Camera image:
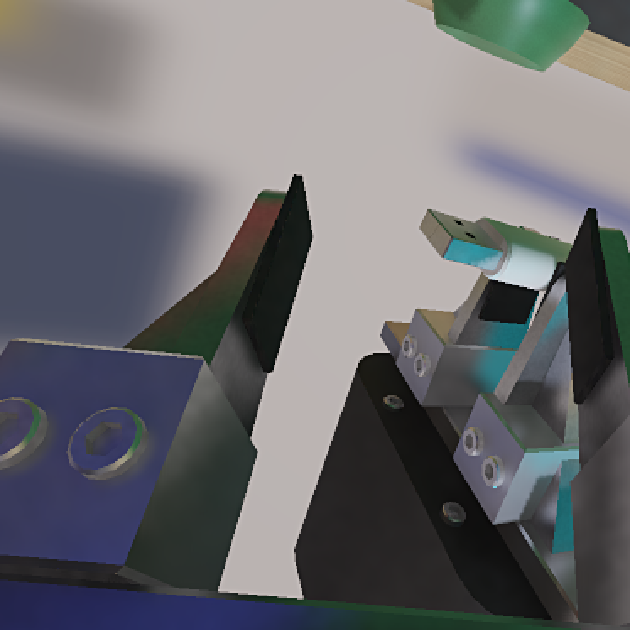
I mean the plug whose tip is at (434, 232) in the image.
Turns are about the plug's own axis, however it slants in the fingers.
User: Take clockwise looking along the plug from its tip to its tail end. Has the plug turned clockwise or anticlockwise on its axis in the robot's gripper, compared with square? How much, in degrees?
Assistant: 5.0 degrees clockwise
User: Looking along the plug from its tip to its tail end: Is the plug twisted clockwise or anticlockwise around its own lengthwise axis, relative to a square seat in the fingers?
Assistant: clockwise
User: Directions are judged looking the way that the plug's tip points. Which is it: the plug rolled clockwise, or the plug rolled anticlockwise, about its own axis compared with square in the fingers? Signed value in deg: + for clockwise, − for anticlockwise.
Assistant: -5.0
